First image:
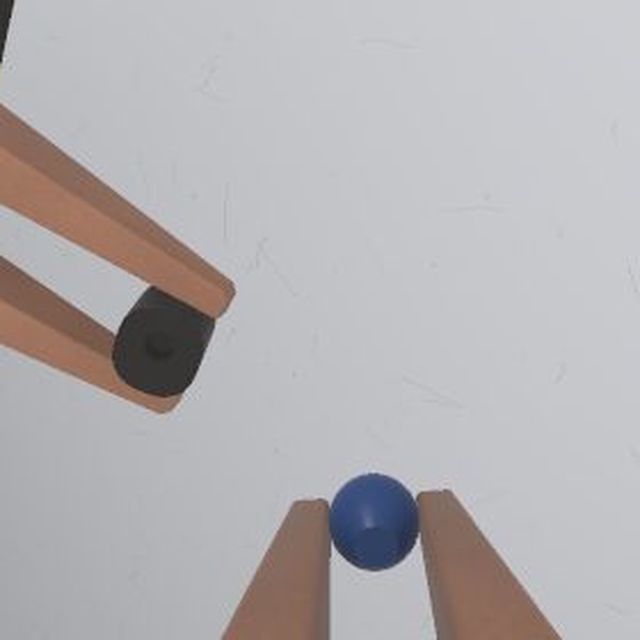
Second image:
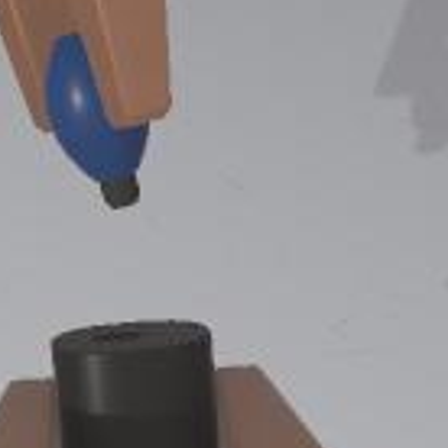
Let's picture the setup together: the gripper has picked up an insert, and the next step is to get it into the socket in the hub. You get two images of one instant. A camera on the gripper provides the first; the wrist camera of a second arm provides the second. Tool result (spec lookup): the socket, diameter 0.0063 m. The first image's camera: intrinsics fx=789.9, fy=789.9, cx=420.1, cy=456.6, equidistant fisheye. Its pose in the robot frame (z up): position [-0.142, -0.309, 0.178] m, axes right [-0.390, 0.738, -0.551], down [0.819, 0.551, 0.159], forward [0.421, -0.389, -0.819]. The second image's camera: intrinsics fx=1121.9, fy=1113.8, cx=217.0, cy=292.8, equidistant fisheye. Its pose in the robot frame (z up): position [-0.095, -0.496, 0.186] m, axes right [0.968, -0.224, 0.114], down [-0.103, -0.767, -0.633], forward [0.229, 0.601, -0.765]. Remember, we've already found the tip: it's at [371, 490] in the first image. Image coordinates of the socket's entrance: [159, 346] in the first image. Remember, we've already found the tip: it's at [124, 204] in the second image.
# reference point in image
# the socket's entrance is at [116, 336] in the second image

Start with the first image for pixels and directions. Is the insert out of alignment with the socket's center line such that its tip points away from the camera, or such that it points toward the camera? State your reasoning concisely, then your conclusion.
If it were straight, the insert would be seen about 32° from end-on
It's seen about 19° from end-on
Its tail end leans 32 - 19 = 13° toward the camera, so its tip points away from the camera
Answer: Away
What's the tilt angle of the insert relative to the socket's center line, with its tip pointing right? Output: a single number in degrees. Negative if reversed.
+4
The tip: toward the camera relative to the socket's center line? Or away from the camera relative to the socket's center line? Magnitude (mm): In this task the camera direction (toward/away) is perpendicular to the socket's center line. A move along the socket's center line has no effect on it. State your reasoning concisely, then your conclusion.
The first image: tip at [371, 490], socket at [159, 346]
The second image: tip at [124, 204], socket at [116, 336]
Let g be the gap along the axis, d the offset away from the first image's camera, and s the offset to the right in the first image
s ≈ 46.9 mm
In the first image it looks 4.3 mm out along the axis: 0.42 g + 0.85 d - 0.32 s = 4.3
In the second image it looks 21.2 mm out along the axis: 0.98 g + 0.05 d + 0.18 s = 21.2
Solving: g = 12.2 mm, d = 16.7 mm
Answer: 16.7 mm away
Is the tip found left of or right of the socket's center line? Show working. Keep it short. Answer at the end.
Tip at [371, 490], socket at [159, 346]
Gap along the axis ≈ 11.9 mm
Pushed straight in, it lands at [369, 460]
Its miss has a component of 229.7 px right
Scale that way ≈ 4.9 px/mm
Offset = 229.7 / 4.9 = 46.9 mm
Answer: Right
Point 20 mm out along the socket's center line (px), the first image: [136, 387]
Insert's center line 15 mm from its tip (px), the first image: [373, 517]
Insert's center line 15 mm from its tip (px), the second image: [100, 116]
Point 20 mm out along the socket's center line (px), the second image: [103, 169]
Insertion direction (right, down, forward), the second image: [0.07, 0.98, 0.16]
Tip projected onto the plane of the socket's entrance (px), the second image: [130, 277]
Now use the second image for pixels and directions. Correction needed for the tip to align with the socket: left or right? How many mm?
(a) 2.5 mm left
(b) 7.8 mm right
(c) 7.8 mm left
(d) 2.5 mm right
a
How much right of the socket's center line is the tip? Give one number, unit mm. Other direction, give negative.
+2.5
